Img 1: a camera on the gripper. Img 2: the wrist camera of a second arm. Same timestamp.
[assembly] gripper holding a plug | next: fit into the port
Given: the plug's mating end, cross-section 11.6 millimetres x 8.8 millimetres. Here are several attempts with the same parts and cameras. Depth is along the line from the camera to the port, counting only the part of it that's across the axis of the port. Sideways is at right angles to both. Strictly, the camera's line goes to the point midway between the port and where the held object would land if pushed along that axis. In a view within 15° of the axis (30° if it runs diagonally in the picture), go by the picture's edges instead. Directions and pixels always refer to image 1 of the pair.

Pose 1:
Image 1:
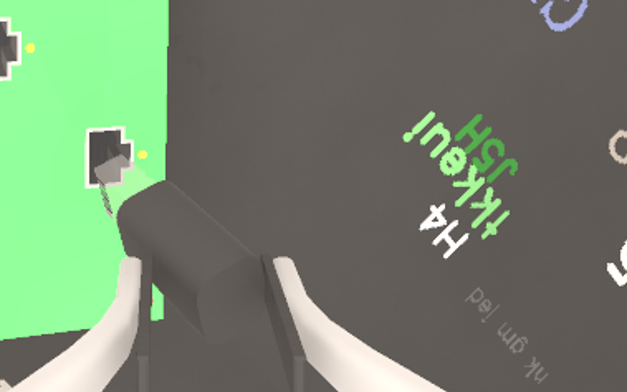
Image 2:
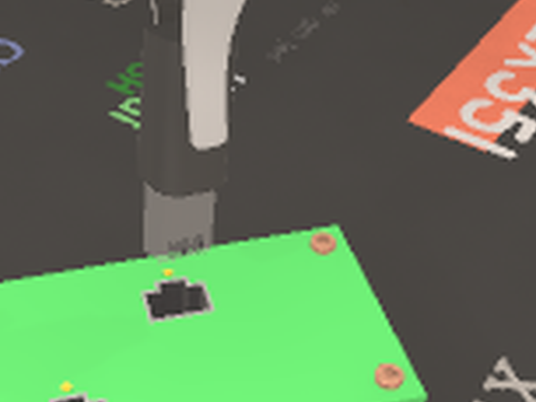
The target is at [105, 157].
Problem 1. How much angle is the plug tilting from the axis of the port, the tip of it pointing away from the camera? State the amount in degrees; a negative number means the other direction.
-14

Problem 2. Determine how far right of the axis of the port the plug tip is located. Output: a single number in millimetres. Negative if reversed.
-1.2

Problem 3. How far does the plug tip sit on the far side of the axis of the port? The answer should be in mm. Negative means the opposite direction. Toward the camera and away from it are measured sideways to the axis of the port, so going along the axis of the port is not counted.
-1.3

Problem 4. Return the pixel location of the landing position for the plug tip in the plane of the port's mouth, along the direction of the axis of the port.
[97, 155]

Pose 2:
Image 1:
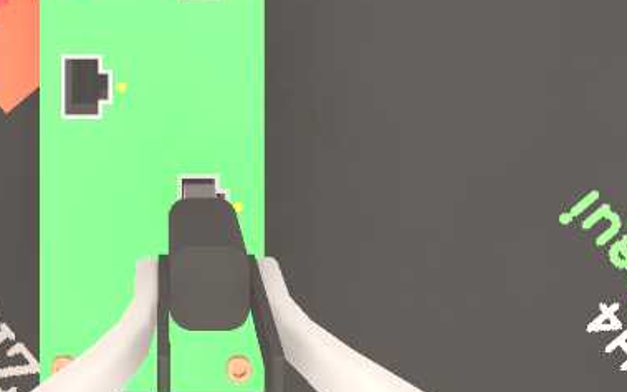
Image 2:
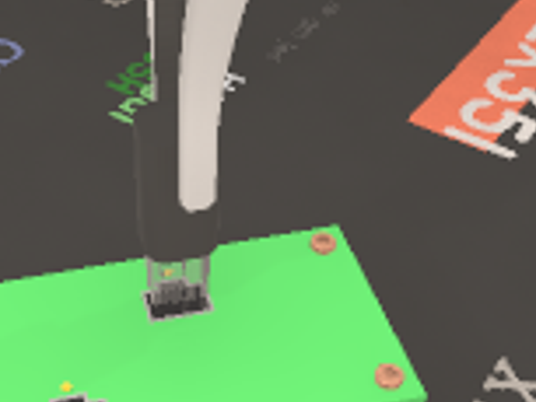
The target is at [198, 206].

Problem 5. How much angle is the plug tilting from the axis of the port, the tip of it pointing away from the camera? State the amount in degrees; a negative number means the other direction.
0

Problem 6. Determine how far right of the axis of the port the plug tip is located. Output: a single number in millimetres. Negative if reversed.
0.0

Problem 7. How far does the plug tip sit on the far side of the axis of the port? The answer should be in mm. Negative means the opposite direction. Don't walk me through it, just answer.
0.0

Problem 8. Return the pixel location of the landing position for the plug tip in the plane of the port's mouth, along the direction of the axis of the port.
[198, 206]

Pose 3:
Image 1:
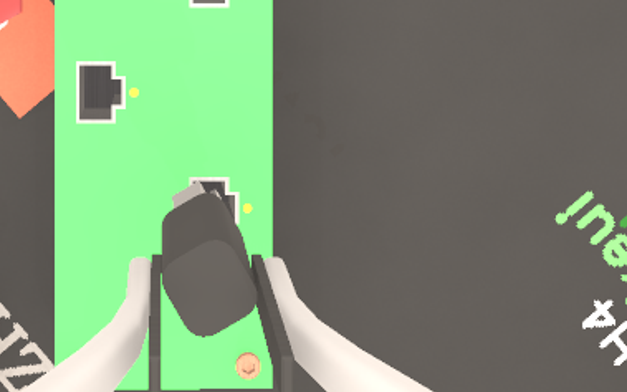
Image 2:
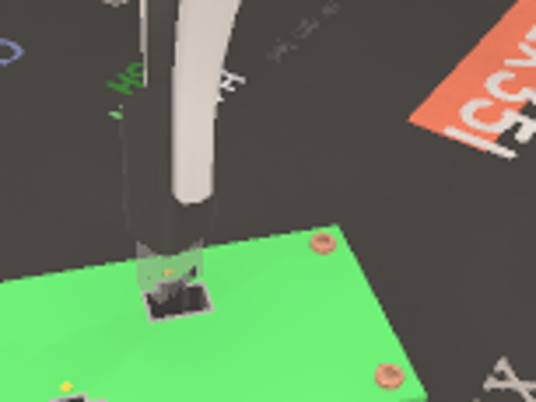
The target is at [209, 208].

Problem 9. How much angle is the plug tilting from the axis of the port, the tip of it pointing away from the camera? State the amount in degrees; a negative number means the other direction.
0

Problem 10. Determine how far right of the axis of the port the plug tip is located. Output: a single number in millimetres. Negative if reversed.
-2.3

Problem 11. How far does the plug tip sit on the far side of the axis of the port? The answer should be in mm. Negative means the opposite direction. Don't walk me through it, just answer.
-2.7

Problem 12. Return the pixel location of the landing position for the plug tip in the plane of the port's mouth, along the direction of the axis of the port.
[196, 198]

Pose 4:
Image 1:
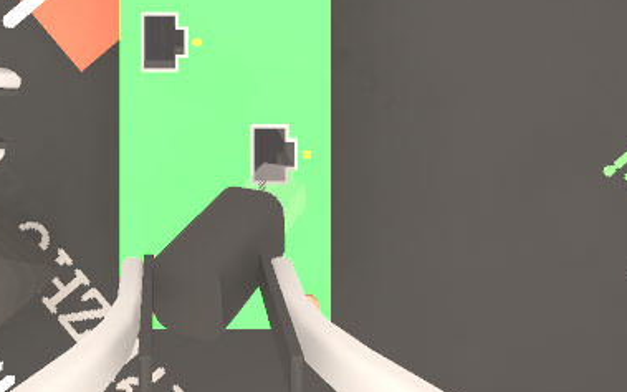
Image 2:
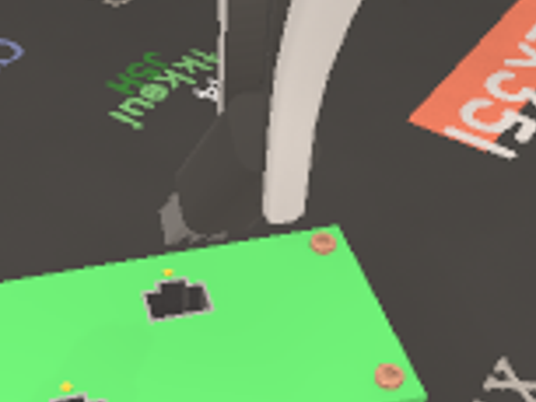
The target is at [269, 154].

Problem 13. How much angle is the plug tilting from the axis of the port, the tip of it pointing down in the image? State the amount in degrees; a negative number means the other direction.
-10

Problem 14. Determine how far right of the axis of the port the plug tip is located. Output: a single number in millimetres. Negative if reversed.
0.0

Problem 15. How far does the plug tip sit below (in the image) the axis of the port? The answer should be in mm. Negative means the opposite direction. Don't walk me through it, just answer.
2.7

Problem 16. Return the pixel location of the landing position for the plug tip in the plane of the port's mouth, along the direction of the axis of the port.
[269, 165]

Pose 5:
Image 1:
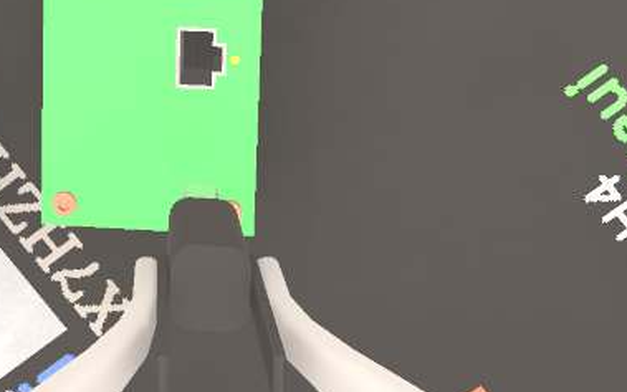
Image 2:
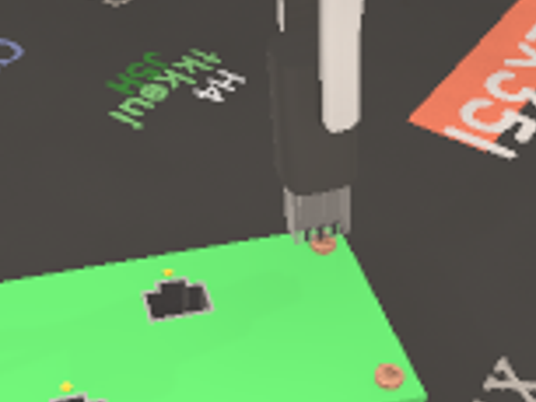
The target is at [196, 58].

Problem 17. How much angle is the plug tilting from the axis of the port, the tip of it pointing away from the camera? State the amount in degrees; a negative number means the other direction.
7

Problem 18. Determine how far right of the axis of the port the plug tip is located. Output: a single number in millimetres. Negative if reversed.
5.1

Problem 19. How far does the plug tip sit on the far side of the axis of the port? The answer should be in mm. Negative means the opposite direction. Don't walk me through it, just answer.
30.2

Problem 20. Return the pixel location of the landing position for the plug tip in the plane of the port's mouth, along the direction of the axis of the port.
[201, 190]
